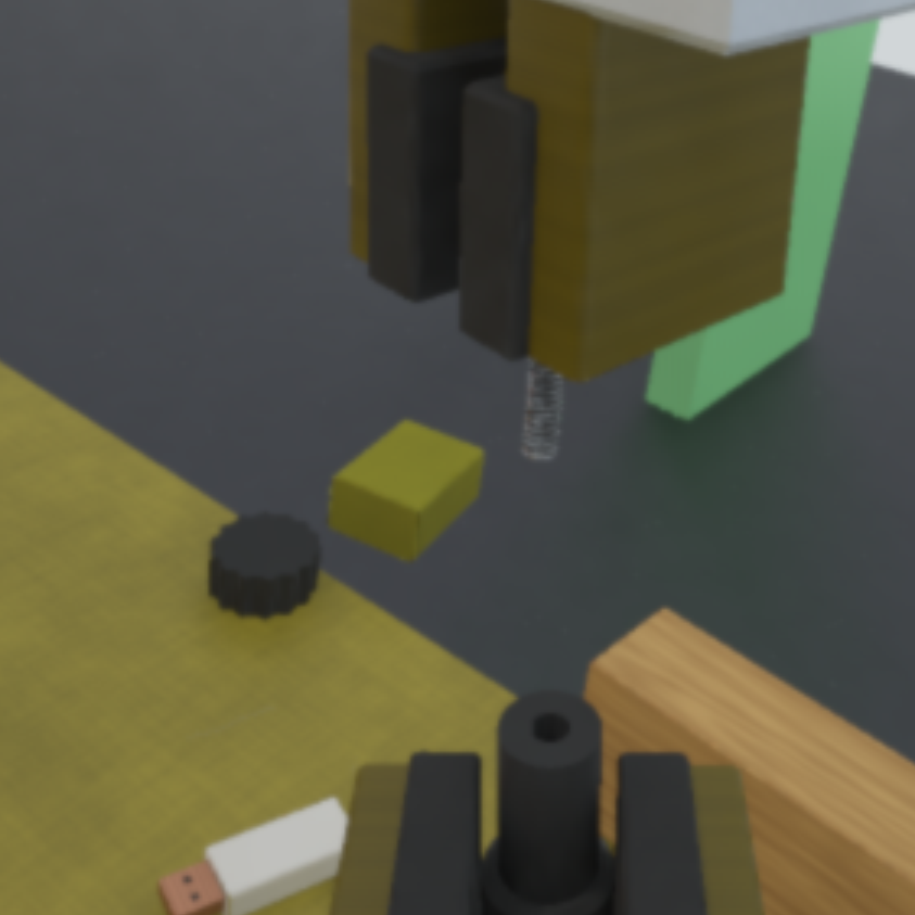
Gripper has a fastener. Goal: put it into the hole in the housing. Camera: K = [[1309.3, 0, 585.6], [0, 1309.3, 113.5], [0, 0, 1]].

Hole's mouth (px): (550, 727)
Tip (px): (539, 451)
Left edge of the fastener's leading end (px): (521, 450)
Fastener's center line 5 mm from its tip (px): (544, 395)
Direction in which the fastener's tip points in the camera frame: [-0.09, 0.97, 0.22]
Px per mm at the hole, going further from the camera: 8.2
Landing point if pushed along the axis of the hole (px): (536, 737)
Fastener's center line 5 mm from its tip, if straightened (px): (540, 396)

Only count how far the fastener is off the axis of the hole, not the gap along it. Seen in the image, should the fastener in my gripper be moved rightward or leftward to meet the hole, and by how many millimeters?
Rightward, 1.2 mm

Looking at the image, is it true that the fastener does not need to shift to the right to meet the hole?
No

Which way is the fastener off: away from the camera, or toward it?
toward

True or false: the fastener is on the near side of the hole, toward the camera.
True
